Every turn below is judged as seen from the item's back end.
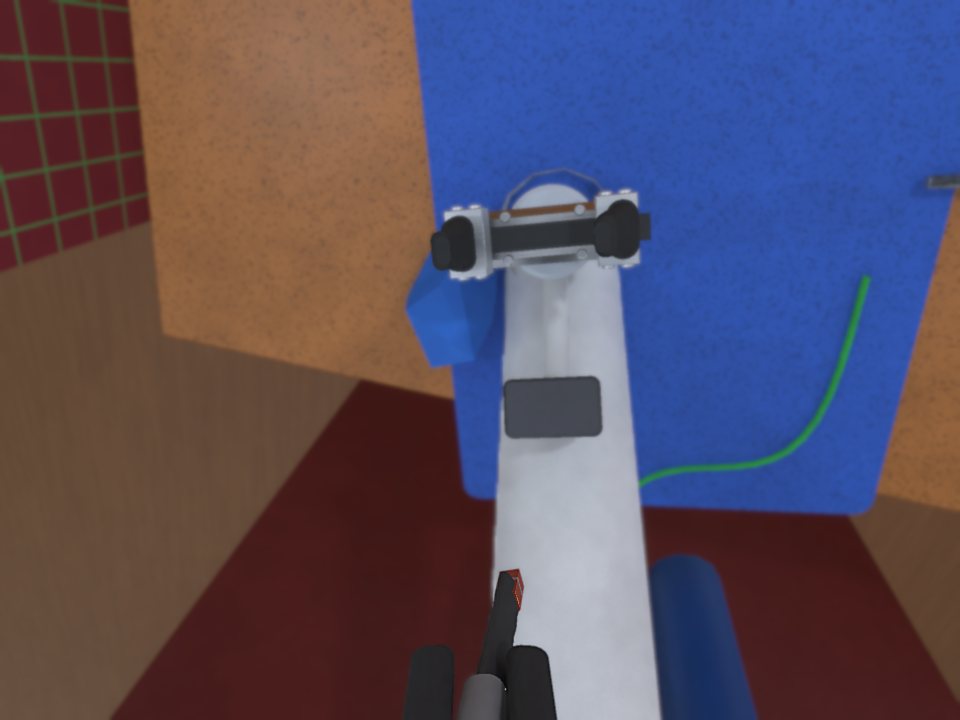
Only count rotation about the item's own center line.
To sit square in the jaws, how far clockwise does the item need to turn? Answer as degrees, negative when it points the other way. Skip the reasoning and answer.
+15
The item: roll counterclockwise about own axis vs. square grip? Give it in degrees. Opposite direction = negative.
+15
